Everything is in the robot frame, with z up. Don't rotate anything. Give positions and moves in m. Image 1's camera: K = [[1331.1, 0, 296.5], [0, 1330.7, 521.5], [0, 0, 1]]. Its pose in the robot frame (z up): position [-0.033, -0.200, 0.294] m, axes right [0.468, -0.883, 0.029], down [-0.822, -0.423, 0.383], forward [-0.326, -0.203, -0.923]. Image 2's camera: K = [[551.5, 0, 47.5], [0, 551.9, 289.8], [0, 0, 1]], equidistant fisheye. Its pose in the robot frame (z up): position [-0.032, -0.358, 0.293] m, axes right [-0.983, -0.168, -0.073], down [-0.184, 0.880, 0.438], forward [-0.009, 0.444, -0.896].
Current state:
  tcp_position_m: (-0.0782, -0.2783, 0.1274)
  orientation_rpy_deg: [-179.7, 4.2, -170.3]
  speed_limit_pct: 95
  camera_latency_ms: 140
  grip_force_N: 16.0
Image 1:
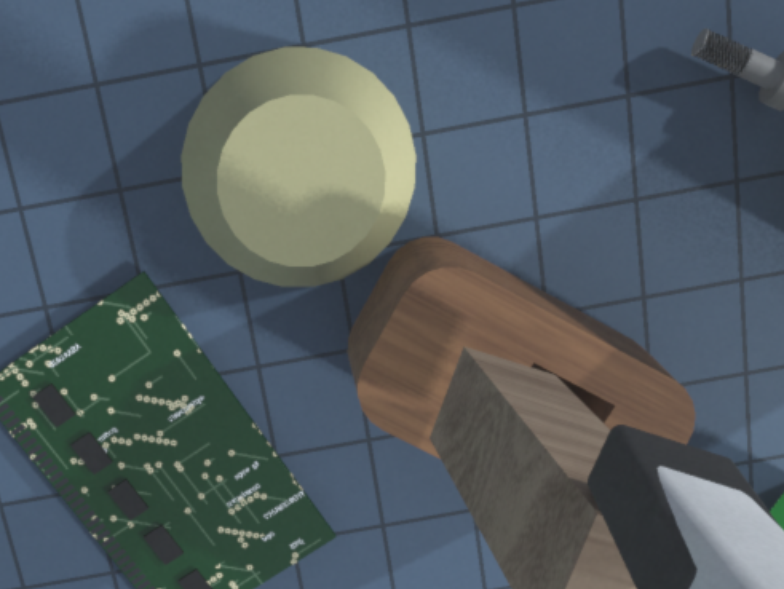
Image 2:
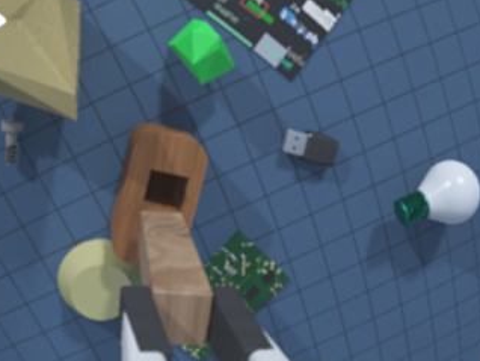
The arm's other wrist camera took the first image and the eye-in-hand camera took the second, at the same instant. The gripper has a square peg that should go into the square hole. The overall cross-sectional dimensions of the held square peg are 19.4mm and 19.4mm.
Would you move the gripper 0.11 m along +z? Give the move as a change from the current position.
(0.0000, 0.0000, 0.1100)
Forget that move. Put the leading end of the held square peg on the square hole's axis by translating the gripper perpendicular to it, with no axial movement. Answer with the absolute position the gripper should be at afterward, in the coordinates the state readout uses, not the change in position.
(-0.0785, -0.2948, 0.1274)
